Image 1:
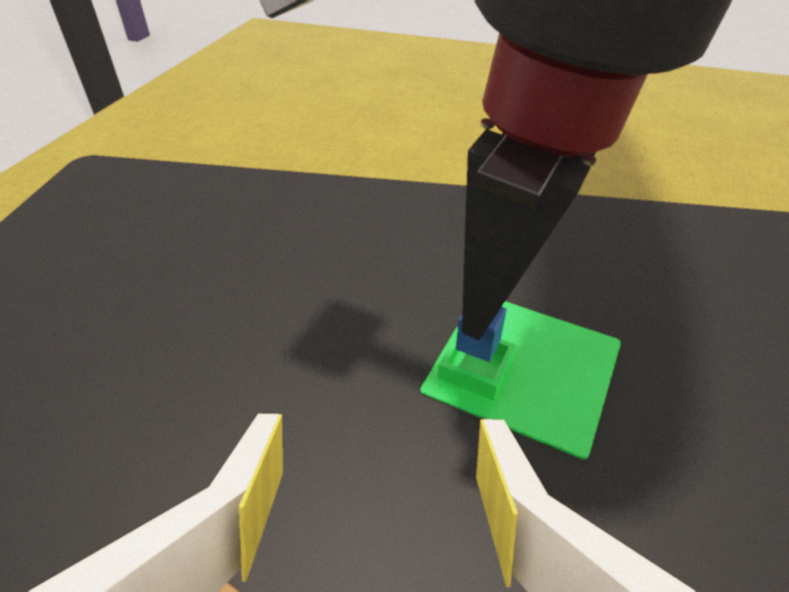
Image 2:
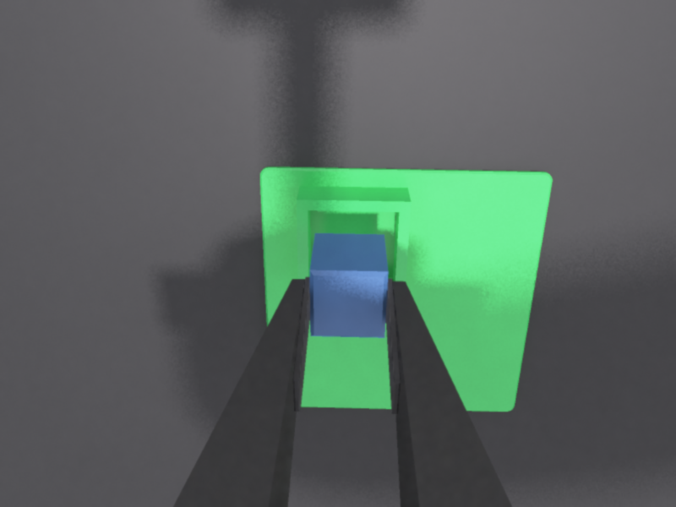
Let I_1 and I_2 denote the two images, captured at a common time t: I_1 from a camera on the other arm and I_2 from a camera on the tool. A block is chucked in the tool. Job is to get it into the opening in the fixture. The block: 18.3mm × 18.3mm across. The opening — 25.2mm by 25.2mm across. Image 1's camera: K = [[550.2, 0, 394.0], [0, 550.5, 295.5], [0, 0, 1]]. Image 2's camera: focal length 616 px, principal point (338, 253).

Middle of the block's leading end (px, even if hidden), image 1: (478, 345)
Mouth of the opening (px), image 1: (478, 354)
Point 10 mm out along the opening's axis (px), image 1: (480, 341)
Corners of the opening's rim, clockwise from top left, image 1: (464, 330), (509, 346), (493, 380), (446, 362)
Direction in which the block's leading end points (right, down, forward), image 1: [0.00, 0.73, 0.68]
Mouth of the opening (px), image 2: (352, 252)
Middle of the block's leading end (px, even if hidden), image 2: (349, 263)
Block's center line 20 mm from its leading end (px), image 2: (348, 299)
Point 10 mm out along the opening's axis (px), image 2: (352, 268)
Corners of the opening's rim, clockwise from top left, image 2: (307, 210), (399, 212), (394, 292), (308, 290)
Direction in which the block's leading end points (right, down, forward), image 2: [0.03, -0.43, 0.90]
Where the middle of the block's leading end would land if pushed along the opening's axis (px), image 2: (349, 250)
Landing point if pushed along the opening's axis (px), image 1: (476, 355)
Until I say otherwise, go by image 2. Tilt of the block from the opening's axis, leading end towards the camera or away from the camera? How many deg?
0°
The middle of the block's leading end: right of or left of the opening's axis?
Left
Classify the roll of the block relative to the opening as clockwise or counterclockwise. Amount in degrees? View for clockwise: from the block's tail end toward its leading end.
0°
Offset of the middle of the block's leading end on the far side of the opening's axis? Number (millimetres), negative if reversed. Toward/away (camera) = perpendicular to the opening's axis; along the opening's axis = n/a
0
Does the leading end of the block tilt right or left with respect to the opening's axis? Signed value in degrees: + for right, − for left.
0
